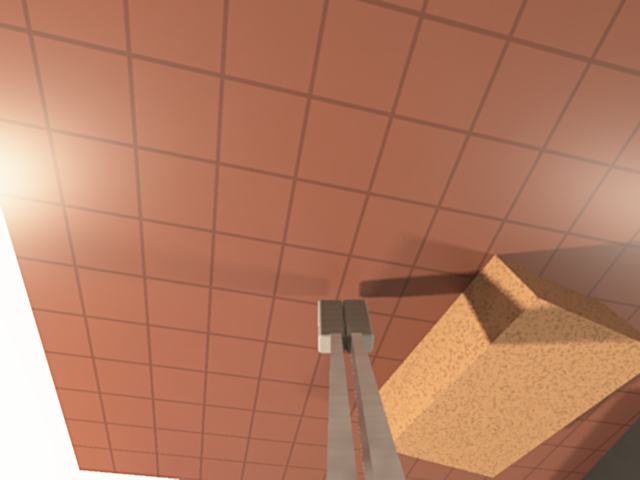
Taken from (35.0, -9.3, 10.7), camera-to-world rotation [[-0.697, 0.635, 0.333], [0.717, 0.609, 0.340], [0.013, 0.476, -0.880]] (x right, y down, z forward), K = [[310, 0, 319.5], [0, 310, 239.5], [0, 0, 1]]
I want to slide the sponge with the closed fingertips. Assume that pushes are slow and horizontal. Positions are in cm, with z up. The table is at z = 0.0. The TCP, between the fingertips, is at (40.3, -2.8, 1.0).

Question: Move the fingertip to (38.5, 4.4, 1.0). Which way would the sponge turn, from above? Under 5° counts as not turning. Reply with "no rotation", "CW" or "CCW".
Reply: no rotation

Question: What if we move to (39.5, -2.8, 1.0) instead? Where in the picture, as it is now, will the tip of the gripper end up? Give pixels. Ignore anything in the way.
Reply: (355, 296)
